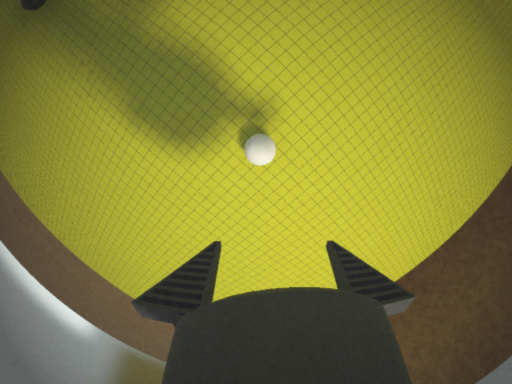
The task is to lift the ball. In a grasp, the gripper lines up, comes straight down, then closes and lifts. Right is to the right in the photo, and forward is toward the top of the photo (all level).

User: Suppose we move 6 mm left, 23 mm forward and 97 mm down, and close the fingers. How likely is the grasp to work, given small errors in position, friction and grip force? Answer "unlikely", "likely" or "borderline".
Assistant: borderline
